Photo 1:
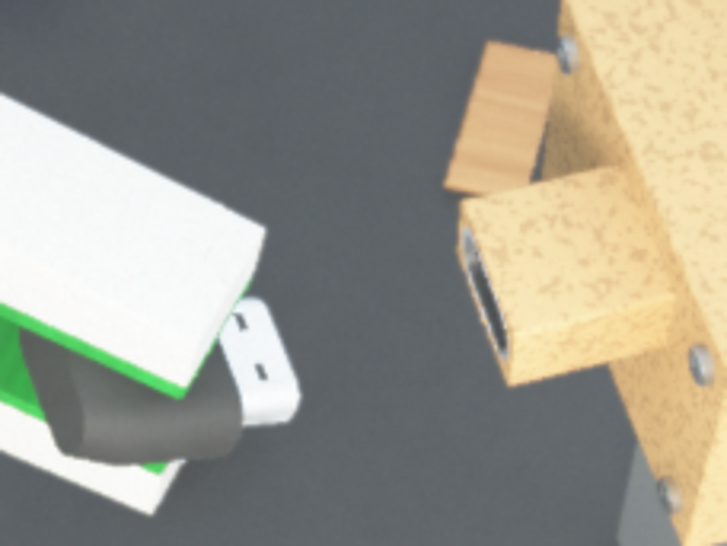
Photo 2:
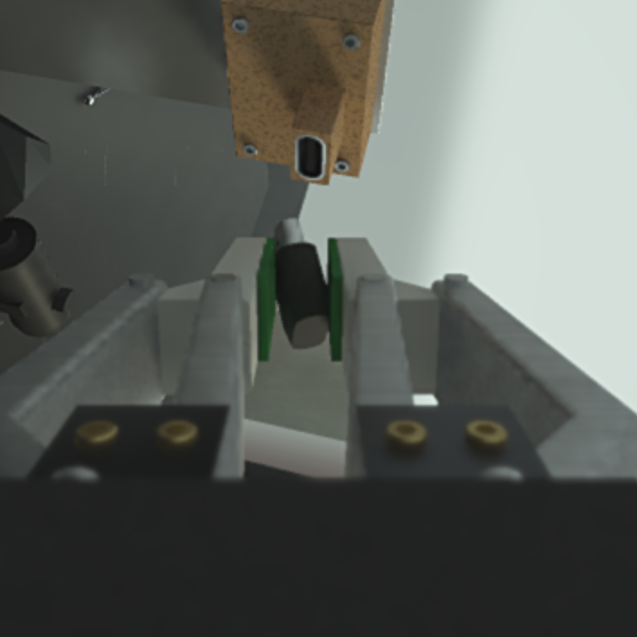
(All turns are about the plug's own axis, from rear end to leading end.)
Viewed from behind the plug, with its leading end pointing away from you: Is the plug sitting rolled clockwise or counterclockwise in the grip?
clockwise
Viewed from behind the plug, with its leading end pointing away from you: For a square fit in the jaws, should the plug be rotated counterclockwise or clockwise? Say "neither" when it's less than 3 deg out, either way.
counterclockwise
